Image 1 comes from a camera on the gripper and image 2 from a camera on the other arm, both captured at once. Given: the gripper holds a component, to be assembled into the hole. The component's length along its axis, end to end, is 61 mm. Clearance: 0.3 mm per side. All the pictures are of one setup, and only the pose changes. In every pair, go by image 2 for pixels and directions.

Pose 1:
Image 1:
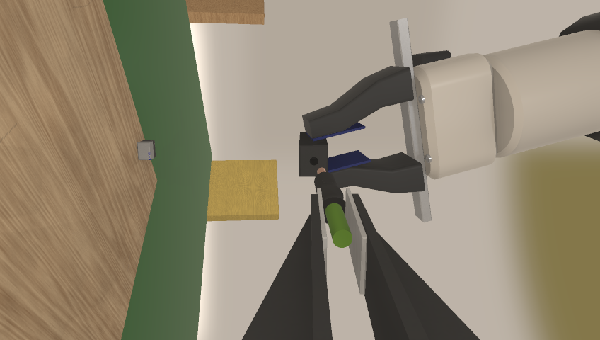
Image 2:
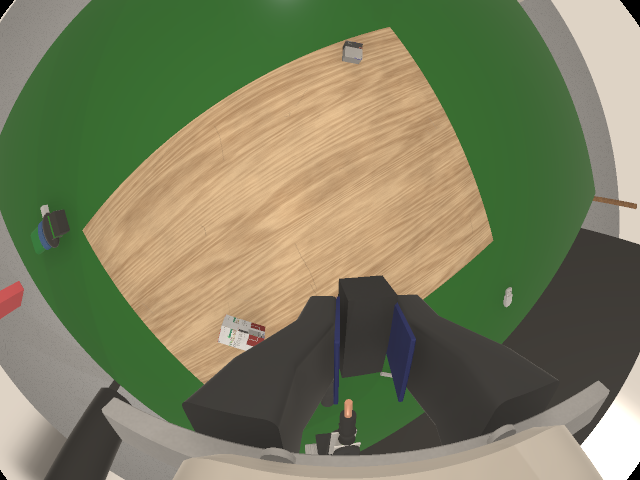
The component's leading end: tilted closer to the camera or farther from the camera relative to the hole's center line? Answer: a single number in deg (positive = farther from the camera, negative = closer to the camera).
3

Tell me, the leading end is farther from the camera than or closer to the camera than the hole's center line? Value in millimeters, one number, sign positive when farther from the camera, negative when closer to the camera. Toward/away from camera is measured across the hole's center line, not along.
-3.4

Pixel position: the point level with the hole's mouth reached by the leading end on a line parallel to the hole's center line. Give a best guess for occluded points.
(353, 369)

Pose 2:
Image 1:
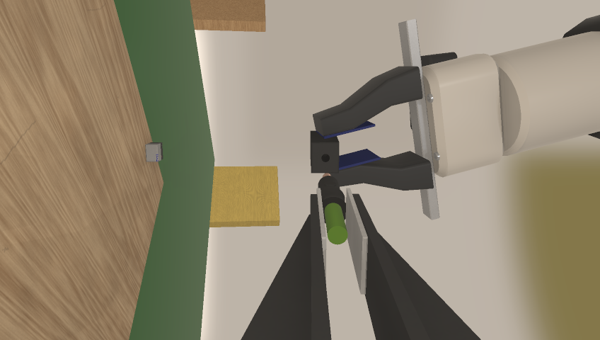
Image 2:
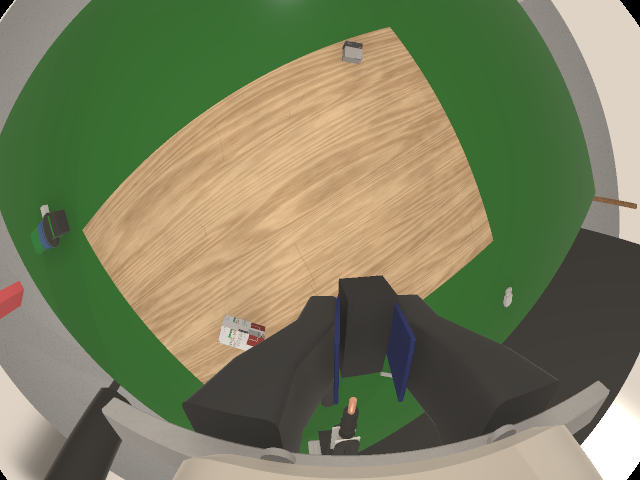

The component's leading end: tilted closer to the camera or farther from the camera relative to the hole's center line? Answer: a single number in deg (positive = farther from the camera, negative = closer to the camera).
0

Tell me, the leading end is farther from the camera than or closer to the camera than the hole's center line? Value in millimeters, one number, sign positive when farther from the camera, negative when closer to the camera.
1.4

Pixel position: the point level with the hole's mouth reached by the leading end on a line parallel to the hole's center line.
(359, 361)

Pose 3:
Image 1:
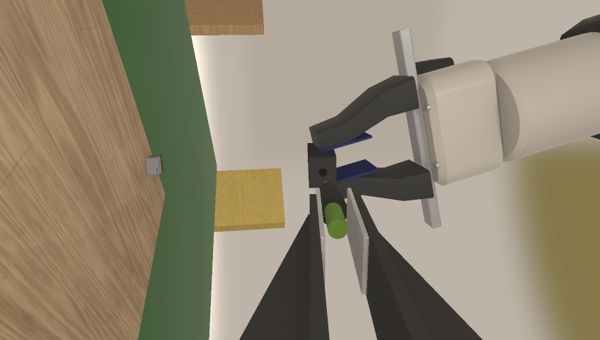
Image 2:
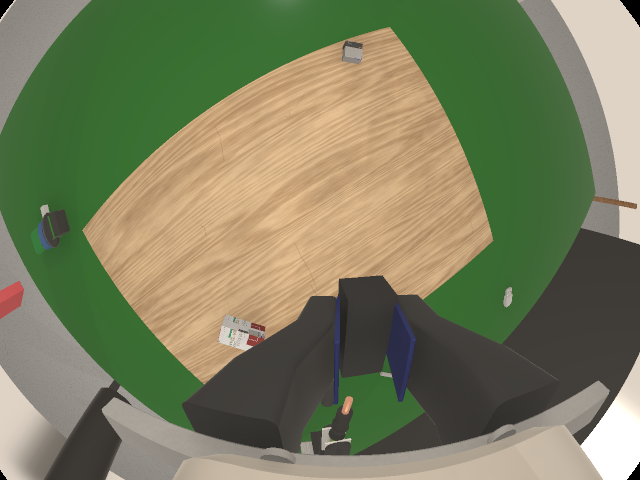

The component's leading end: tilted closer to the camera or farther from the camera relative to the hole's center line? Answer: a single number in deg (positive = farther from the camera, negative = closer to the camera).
2

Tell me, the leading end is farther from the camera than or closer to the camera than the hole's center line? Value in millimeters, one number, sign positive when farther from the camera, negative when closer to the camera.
-0.9

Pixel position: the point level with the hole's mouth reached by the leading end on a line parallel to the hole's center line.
(354, 364)

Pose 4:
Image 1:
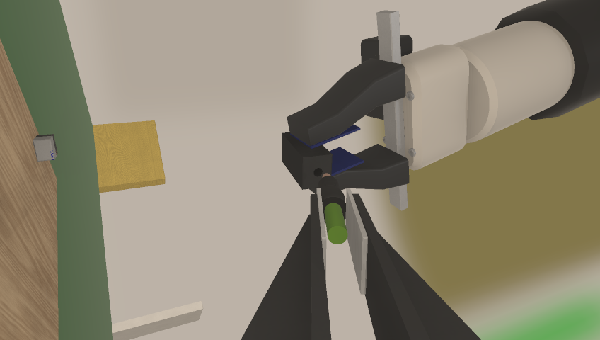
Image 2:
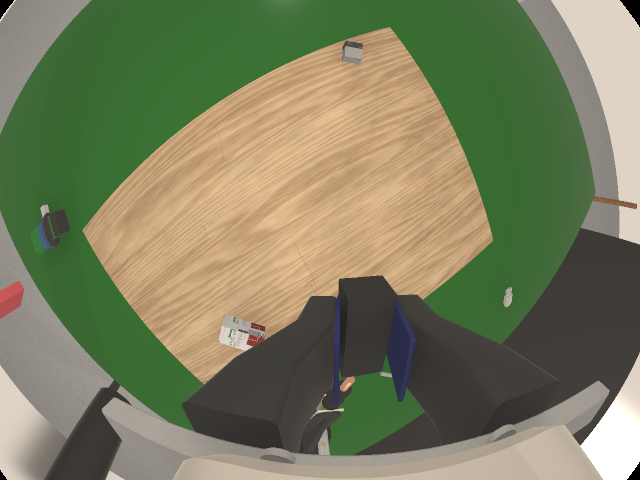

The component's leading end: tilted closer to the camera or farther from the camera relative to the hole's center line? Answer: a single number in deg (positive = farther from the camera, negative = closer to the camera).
-15

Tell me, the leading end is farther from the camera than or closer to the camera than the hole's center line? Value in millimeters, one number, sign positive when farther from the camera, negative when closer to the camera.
-0.9

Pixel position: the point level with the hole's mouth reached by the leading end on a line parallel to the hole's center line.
(352, 364)

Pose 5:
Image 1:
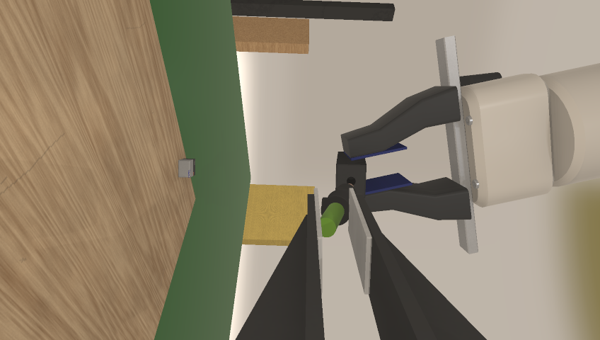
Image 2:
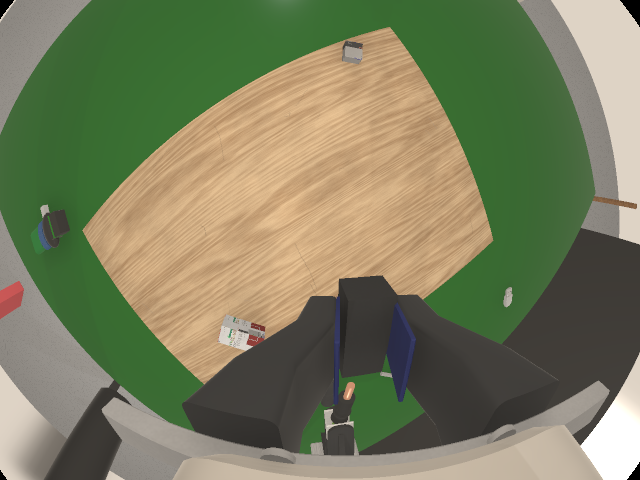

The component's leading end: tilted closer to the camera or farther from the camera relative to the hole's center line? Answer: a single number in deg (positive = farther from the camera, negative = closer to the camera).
-5

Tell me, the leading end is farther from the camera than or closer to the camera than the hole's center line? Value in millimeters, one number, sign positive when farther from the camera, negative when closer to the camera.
0.5

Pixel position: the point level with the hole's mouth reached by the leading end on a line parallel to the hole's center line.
(354, 362)

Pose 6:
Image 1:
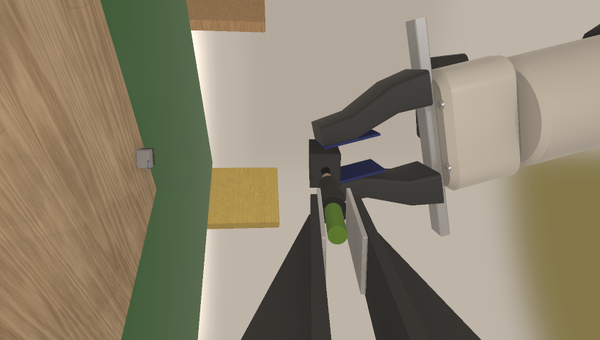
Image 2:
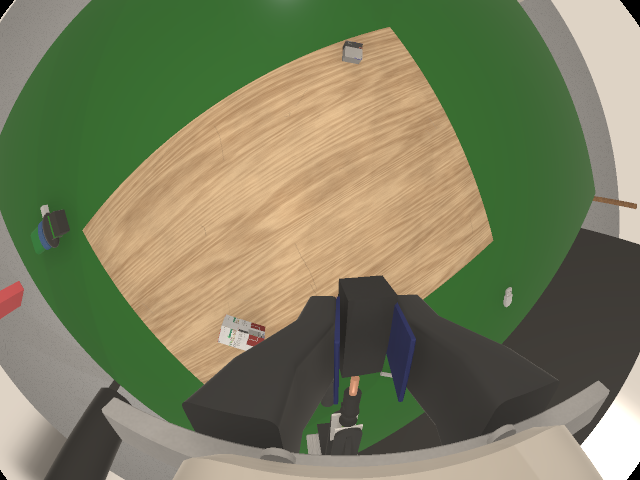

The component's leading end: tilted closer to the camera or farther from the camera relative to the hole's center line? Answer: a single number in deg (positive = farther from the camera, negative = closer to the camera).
0

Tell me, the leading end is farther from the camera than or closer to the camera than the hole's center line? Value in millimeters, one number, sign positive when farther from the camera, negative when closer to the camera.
0.0

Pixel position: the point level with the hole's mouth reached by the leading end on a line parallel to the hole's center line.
(357, 363)
